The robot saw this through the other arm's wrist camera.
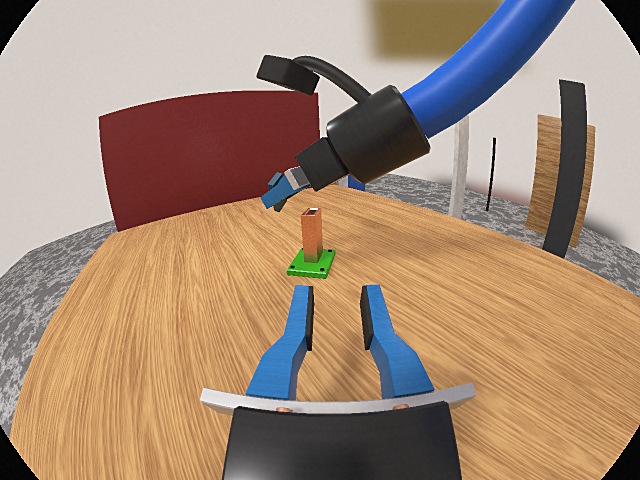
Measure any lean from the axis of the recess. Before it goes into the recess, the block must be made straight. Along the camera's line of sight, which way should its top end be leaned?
Away from the camera

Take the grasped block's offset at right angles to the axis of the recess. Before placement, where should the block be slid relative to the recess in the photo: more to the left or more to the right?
It should be slid more to the right.

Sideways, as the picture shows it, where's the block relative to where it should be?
Too far left

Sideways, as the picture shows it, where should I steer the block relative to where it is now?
Further right

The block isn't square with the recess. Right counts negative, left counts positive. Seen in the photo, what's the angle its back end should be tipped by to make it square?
-3°

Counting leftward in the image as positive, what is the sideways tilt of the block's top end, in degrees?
3°
